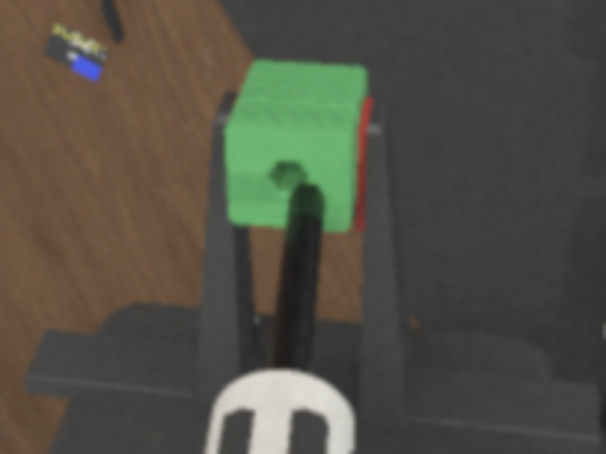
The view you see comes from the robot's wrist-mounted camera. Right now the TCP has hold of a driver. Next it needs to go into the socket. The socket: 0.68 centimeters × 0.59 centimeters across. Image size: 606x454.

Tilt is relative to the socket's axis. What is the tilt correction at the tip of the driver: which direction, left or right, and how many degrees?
Right, 5°

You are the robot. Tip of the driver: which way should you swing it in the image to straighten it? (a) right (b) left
a

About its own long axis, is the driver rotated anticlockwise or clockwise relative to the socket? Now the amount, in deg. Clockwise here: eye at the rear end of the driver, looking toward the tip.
Clockwise, 4°

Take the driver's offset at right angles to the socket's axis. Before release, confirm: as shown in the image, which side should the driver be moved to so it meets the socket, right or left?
Left

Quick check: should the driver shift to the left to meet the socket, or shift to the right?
It should shift to the left.

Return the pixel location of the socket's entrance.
[288, 178]

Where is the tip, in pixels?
[307, 195]

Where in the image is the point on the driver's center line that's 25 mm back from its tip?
[298, 284]

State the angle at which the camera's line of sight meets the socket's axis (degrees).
33°

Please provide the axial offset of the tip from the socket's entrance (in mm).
2.3 mm

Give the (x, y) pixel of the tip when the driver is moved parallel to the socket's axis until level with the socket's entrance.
[309, 187]
